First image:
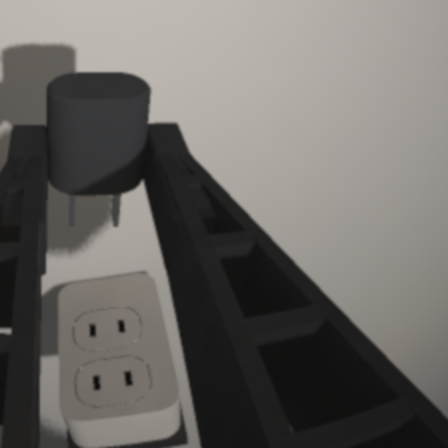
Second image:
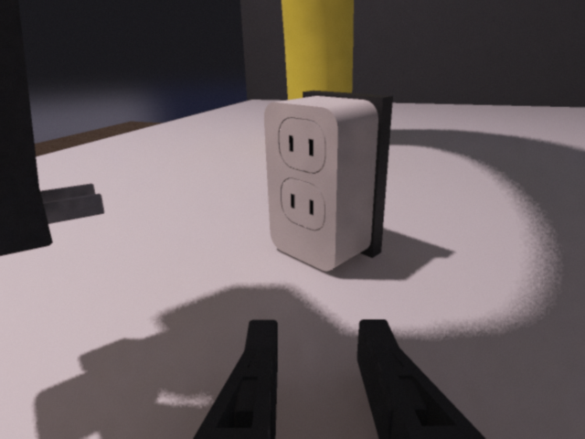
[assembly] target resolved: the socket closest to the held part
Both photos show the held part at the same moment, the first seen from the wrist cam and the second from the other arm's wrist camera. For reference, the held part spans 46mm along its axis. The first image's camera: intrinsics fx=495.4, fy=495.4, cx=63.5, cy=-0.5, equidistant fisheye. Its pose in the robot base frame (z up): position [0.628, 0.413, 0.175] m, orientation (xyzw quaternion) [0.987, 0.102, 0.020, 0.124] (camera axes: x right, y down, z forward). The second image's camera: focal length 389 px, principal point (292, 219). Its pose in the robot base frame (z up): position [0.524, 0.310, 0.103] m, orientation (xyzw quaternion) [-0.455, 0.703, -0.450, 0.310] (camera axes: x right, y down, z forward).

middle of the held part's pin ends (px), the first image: (93, 221)
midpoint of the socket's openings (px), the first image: (112, 380)
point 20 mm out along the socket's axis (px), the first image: (106, 355)
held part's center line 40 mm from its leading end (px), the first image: (98, 104)
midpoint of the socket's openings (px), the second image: (300, 145)
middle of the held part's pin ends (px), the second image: (98, 197)
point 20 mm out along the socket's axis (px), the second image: (268, 154)
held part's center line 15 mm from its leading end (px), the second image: (44, 206)
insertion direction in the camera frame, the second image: [0.71, -0.30, 0.64]
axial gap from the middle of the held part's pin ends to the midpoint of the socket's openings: 89.0 mm
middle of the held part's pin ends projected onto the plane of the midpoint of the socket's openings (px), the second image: (294, 147)
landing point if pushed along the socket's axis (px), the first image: (122, 376)
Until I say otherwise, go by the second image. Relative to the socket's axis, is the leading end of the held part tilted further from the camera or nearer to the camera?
nearer
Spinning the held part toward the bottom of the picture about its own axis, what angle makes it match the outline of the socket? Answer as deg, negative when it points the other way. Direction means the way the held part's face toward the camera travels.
0
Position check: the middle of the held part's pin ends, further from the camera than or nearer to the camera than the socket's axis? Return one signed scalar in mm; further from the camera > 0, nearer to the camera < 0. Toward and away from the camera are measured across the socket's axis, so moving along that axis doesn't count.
4.5
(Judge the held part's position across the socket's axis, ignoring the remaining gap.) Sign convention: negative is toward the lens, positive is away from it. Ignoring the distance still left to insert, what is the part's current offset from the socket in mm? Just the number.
4.5
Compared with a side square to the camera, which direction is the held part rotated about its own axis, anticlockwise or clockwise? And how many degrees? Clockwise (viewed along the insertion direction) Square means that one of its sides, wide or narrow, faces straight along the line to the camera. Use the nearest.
clockwise, 17 degrees
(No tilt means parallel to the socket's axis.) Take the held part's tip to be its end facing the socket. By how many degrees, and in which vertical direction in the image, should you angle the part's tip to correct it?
6° up
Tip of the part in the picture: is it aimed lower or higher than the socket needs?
lower
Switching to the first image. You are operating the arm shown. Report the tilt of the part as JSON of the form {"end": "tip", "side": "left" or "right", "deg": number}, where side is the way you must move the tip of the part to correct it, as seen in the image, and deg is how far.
{"end": "tip", "side": "right", "deg": 10}
